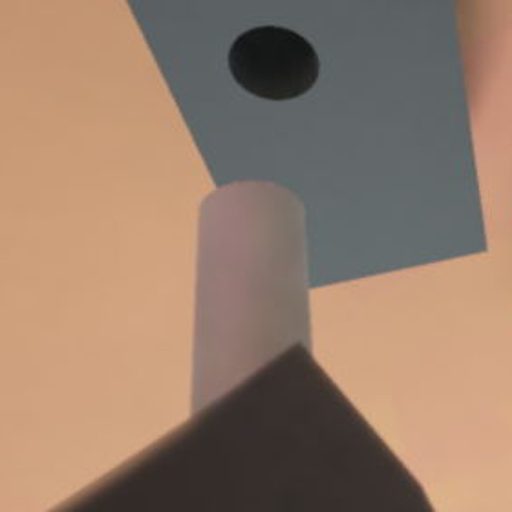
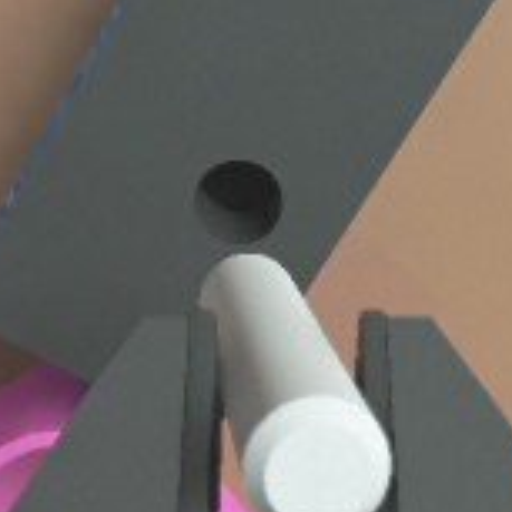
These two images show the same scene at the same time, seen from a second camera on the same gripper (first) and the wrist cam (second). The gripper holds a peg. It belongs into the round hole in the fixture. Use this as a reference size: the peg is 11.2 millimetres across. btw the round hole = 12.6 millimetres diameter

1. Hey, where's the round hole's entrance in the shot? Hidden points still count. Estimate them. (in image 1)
[274, 64]

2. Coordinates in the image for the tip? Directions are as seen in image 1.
[252, 202]

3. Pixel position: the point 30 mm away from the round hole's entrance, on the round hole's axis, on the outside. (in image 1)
[272, 195]

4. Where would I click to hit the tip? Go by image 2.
[246, 297]

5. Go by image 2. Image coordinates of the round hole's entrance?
[238, 202]

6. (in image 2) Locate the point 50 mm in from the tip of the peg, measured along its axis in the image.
[308, 449]

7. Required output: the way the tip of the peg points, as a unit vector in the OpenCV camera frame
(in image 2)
[-0.13, -0.12, 0.98]

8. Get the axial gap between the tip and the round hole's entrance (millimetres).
31.4 mm

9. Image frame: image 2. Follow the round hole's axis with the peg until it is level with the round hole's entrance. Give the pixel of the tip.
[248, 213]

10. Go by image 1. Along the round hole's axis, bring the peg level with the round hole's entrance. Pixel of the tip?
[259, 63]

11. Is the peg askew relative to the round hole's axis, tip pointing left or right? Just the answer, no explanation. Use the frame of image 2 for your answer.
left

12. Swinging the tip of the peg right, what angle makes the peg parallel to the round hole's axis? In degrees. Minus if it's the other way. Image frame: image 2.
+6

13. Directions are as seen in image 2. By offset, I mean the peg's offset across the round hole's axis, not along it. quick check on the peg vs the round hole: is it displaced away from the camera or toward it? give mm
away from the camera, 1.5 mm

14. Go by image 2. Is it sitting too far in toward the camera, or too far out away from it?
Too far out away from it

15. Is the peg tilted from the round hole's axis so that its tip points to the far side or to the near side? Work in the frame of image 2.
far side

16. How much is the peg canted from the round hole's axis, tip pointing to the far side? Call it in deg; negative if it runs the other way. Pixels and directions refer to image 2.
+9
